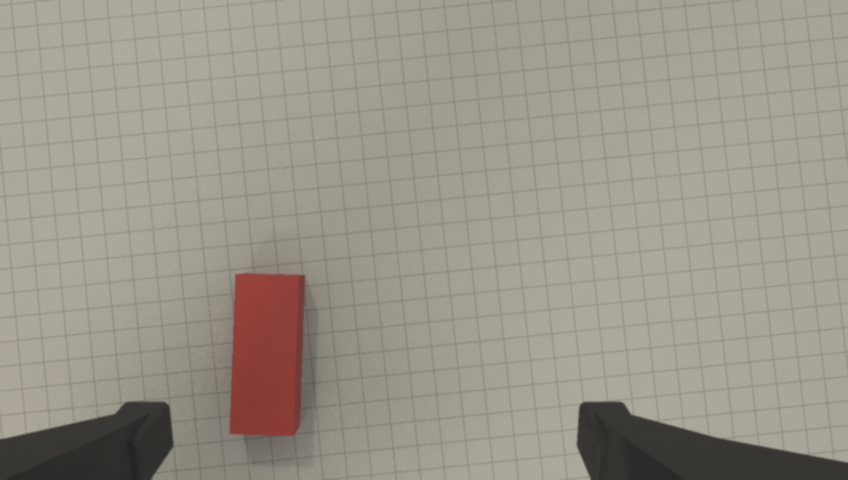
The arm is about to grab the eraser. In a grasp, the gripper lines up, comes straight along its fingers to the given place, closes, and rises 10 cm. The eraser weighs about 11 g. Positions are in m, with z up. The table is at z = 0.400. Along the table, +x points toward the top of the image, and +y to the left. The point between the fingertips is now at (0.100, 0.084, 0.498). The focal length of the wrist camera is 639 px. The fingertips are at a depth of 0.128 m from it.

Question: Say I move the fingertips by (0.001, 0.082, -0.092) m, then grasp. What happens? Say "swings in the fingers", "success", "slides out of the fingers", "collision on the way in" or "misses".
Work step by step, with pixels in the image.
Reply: Open fingertips: (38, 349) and (274, 349)
Their height above the table: 0.006 m
Way in: a finger hits the eraser at (274, 371).
Answer: collision on the way in
